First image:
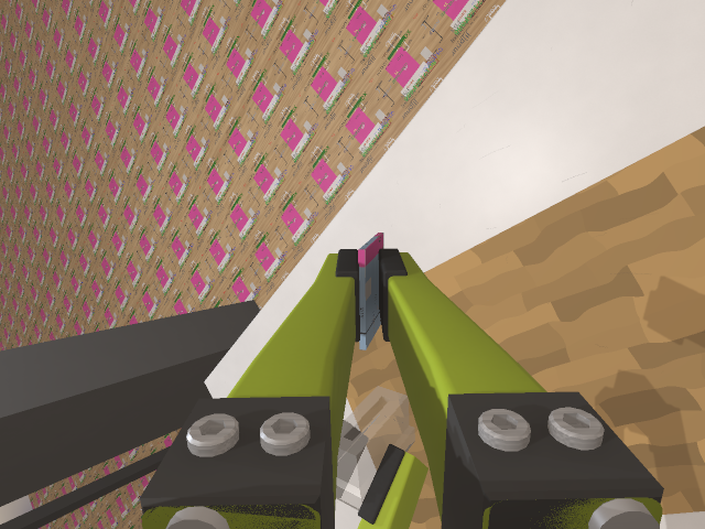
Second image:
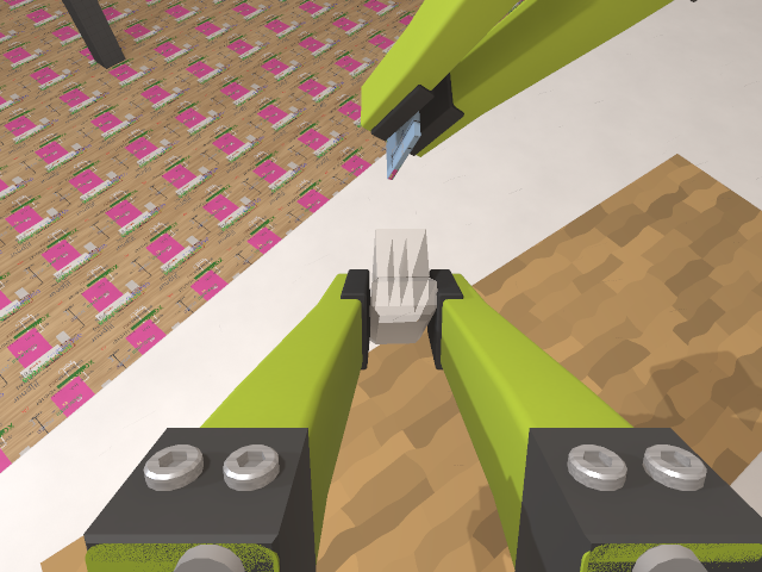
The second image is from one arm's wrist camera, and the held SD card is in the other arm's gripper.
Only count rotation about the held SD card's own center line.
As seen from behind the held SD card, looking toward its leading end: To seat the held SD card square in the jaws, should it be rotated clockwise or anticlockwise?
anticlockwise
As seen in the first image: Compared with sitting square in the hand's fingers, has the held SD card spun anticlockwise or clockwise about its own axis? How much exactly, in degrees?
17.0 deg clockwise
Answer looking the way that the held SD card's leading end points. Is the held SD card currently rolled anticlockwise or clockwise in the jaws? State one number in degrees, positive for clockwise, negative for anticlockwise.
17.0
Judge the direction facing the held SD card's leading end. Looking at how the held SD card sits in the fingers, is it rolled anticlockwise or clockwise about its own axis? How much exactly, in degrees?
17.0 deg anticlockwise
